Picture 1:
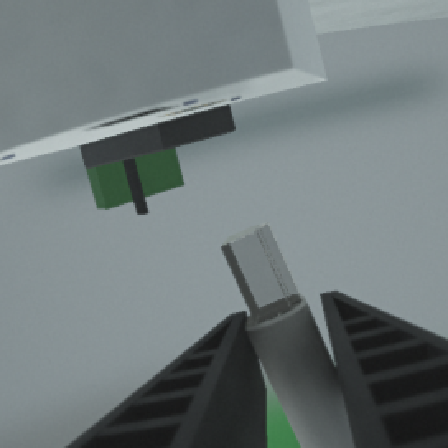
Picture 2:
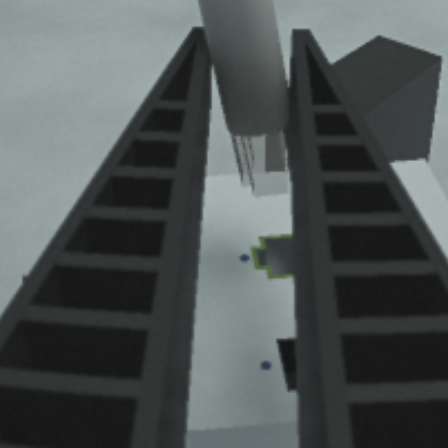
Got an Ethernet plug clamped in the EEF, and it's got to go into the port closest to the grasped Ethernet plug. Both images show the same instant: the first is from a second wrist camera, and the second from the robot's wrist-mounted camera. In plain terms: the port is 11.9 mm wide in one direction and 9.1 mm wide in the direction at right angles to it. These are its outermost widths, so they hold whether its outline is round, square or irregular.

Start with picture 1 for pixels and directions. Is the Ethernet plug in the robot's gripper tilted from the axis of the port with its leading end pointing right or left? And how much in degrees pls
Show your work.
Leading end at [240, 234]
30 mm back along its center line: [306, 380]
If it were straight, that would be at [279, 383]
The difference has a component of 26.1 px right
At about 5.27 px/mm, that's 26.1 / 5.27 = 5.0 mm
Its tail end leans asin(5.0 / 30) = 10° that way, so its leading end points left
Answer: 10° left

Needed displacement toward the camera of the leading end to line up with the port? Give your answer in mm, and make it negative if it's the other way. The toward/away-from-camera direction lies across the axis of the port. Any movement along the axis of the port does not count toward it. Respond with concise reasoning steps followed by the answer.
Picture 1: leading end at [240, 234], port at [191, 109]
Picture 2: leading end at [271, 176], port at [284, 255]
Let g be the gap along the axis, d the offset away from picture 1's camera, and s the offset to the right in picture 1
s ≈ 3.0 mm
In picture 1 it looks 23.6 mm out along the axis: 1.0 g + 0.03 d = 23.6
In picture 2 it looks 15.2 mm out along the axis: 0.75 g + 0.66 d + 0.04 s = 15.2
Solving: g = 23.7 mm, d = -4.1 mm
Answer: -4.1

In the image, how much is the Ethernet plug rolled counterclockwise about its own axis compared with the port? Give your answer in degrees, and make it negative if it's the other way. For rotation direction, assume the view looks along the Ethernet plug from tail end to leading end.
-8

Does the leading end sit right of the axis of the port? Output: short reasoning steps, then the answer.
Leading end at [240, 234], port at [191, 109]
Gap along the axis ≈ 23.7 mm
Pushed straight in, it lands at [207, 104]
Its miss has a component of 16.7 px right
Scale that way ≈ 5.63 px/mm
Offset = 16.7 / 5.63 = 3.0 mm
Answer: yes

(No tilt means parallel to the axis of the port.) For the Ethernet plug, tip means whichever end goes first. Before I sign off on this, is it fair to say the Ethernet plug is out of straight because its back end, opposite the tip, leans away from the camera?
No
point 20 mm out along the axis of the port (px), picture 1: [218, 215]
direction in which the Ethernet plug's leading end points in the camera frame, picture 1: [-0.40, -0.91, -0.10]
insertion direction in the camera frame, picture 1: [-0.24, -0.95, -0.20]
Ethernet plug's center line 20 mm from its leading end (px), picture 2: [254, 91]
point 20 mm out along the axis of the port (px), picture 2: [288, 180]
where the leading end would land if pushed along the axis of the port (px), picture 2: [268, 267]

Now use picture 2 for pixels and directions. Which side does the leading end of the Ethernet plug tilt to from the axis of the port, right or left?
right

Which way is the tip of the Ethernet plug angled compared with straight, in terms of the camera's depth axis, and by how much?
Away from the camera, 5°

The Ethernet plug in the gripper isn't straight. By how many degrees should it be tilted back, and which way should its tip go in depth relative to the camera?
5°, tip toward the camera
